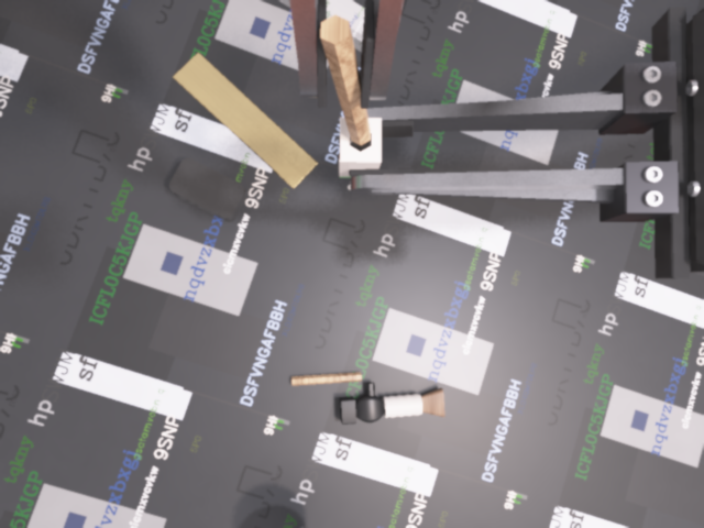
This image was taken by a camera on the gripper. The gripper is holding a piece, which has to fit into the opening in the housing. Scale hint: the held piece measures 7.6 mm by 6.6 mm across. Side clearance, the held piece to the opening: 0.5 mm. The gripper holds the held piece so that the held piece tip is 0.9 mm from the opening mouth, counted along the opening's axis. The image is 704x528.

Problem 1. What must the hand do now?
Swing the piece's back end 9° to the right and 6° toward the viewer, pivoting on its tip. Shift the piece 1.3 mm toward the viewer. Then push it straight in.
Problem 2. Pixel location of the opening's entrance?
(360, 139)
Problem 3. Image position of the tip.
(360, 135)
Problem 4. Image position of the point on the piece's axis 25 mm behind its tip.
(352, 100)
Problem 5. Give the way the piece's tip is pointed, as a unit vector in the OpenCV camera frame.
[0.12, 0.17, 0.98]
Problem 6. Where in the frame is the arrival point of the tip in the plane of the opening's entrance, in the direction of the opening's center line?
(360, 135)
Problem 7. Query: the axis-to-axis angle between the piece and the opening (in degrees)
11
